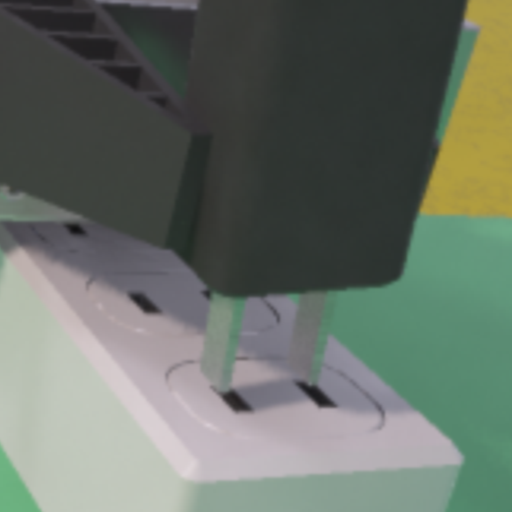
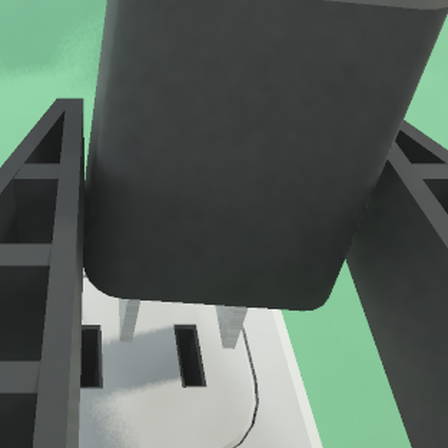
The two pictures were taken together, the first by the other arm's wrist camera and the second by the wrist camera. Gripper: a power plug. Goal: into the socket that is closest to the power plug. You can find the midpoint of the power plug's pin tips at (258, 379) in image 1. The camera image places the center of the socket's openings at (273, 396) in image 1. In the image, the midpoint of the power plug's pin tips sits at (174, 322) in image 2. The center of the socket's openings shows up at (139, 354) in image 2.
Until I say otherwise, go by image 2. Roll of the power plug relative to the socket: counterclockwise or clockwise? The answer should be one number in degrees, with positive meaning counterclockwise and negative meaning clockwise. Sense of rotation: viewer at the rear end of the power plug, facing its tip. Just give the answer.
-1.8

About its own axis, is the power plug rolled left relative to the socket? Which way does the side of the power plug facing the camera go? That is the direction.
Yes

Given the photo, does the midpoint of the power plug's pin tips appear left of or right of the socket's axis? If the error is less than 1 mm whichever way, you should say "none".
Right

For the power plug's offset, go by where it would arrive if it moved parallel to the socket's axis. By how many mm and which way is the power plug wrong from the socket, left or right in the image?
3.7 mm right

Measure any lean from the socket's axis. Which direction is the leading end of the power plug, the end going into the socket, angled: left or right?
left

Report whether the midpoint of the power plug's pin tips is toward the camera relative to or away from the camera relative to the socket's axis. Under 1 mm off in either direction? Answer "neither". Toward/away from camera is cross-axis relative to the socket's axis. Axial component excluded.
Away

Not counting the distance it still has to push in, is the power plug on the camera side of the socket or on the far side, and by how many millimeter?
On the far side, 2.7 mm.
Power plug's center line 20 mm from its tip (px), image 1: (284, 241)
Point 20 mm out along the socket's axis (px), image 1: (309, 262)
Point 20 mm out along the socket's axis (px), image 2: (152, 247)
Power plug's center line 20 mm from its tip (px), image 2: (202, 210)
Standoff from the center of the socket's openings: 3.9 mm
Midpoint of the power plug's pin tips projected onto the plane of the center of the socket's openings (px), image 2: (171, 340)
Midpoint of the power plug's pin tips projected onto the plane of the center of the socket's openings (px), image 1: (251, 404)
